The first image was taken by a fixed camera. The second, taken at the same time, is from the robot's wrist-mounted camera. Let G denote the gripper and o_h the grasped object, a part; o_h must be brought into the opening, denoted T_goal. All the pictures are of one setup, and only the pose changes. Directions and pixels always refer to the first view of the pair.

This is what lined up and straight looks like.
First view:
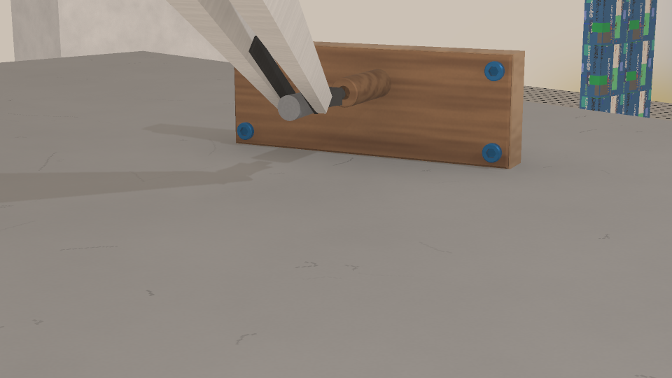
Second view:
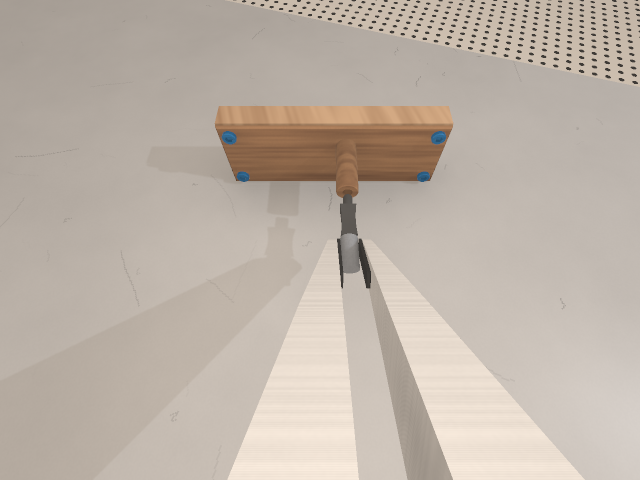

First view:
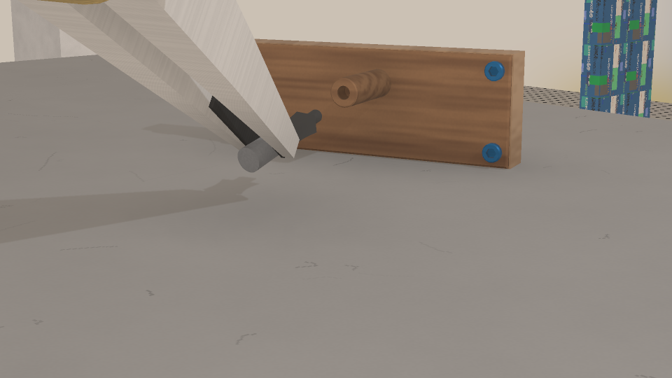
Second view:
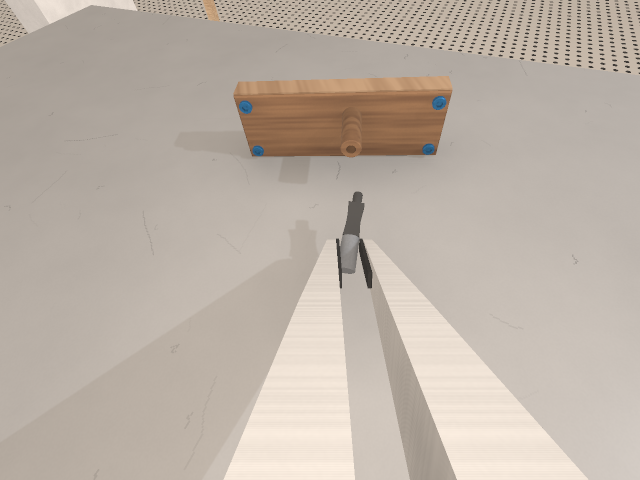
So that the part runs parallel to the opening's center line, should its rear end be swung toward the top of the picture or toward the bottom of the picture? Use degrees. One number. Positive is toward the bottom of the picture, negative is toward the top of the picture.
-11
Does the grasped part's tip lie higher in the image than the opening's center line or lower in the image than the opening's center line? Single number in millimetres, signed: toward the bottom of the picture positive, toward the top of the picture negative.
5
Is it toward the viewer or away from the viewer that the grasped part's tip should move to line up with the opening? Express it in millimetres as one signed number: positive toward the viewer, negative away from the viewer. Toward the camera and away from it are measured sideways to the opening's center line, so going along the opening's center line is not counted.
-2
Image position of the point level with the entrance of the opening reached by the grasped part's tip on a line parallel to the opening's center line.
(353, 104)
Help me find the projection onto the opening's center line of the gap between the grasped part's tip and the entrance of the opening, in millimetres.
26 mm

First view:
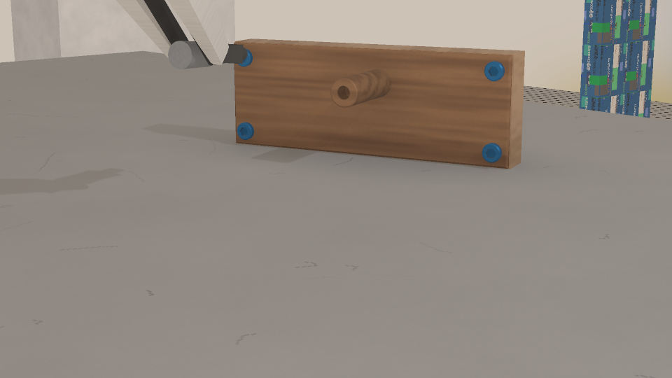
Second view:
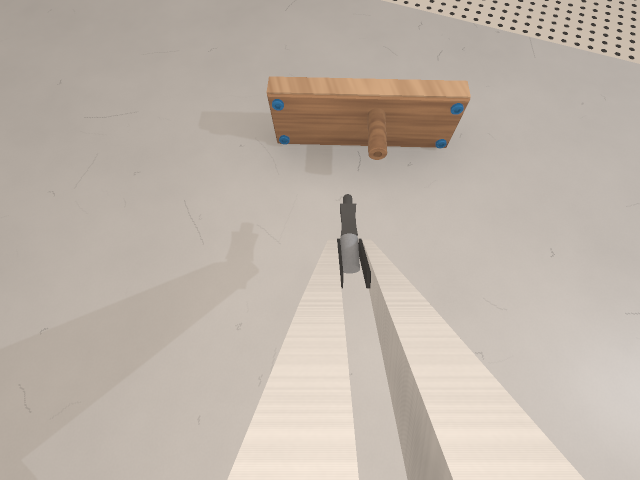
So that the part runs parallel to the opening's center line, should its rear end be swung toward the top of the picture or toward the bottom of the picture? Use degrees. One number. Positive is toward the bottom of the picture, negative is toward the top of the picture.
4
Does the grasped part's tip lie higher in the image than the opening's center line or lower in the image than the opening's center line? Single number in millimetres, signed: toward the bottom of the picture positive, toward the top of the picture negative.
-20
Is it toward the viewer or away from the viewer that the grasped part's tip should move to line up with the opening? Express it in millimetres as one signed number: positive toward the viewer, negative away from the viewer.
13
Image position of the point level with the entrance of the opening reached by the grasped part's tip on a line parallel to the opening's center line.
(299, 43)
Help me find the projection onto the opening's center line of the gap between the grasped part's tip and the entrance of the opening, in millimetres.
37 mm
